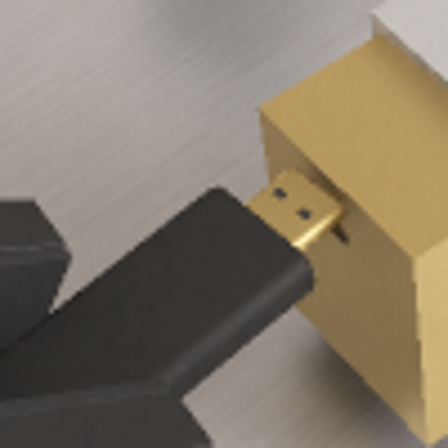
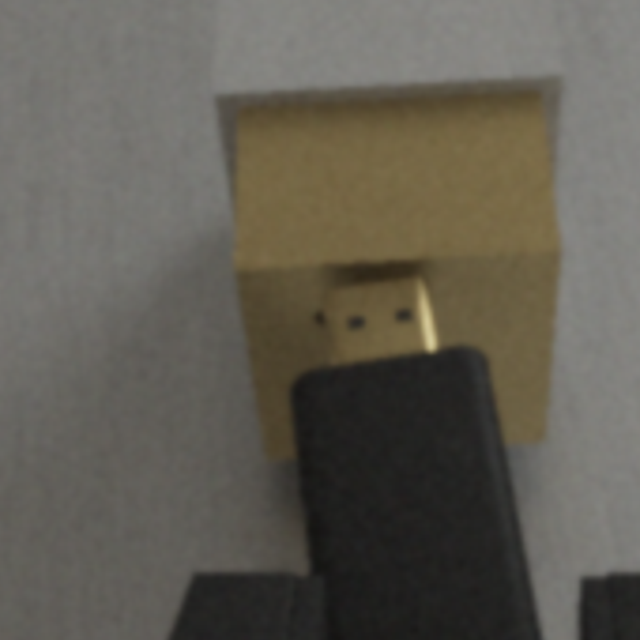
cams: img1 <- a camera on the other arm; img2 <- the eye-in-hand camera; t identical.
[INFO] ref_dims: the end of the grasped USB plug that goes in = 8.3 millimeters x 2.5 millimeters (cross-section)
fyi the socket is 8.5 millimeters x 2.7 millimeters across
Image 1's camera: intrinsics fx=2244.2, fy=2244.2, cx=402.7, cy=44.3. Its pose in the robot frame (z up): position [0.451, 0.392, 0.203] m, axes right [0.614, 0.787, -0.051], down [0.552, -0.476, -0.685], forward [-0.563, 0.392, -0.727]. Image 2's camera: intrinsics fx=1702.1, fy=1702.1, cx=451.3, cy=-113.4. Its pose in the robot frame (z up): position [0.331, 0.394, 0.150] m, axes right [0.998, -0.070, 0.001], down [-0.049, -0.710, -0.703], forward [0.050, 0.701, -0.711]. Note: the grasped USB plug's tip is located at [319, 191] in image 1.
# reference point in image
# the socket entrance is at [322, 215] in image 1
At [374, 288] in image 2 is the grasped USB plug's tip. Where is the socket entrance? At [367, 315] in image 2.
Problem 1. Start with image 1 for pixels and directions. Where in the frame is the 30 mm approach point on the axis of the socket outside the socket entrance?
[68, 375]
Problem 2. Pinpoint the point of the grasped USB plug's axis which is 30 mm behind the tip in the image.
[81, 383]
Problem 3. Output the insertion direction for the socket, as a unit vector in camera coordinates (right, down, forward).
[0.79, -0.48, 0.39]
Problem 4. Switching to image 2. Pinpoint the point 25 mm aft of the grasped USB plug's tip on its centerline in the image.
[426, 616]
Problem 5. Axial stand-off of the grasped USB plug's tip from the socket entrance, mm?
0.6 mm
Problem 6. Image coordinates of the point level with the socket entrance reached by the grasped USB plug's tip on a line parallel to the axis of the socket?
[374, 282]
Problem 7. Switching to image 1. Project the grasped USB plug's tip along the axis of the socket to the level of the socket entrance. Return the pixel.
[323, 188]
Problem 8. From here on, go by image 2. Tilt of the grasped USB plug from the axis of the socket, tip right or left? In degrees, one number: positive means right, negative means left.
-6
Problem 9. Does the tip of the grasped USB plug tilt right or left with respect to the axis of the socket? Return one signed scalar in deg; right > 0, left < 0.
-6
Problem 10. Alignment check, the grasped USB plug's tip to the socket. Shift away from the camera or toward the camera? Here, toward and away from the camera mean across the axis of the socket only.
away
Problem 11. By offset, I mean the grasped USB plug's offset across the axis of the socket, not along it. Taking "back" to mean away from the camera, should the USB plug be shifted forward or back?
back
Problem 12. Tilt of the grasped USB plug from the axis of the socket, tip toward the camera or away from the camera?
toward
